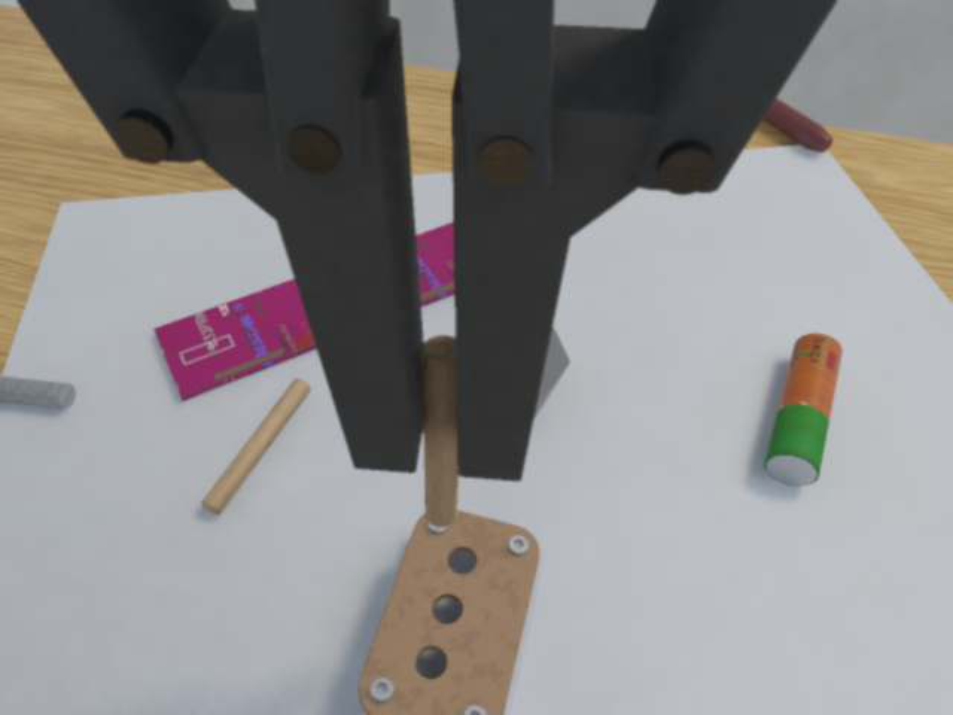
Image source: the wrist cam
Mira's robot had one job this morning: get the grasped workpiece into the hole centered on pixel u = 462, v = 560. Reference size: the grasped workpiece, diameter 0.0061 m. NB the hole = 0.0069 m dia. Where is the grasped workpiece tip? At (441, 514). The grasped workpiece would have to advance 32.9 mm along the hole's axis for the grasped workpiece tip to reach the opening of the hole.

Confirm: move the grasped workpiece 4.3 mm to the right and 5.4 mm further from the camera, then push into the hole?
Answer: Yes. It's already straight, so go ahead.

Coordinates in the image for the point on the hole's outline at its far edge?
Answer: (461, 546)

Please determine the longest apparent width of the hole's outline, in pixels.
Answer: 30 px

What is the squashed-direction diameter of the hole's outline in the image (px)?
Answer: 28 px

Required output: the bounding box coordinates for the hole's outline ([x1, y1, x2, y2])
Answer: [447, 546, 477, 574]

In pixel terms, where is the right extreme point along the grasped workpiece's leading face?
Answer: (454, 513)

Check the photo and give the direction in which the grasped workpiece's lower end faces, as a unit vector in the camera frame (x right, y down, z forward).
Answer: [-0.04, 0.65, 0.75]

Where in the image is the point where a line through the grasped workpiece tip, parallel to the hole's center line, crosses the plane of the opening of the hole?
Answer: (443, 583)

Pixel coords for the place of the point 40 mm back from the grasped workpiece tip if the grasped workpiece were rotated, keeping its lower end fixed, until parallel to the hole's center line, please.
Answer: (435, 384)

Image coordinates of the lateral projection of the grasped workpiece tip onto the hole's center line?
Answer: (462, 488)
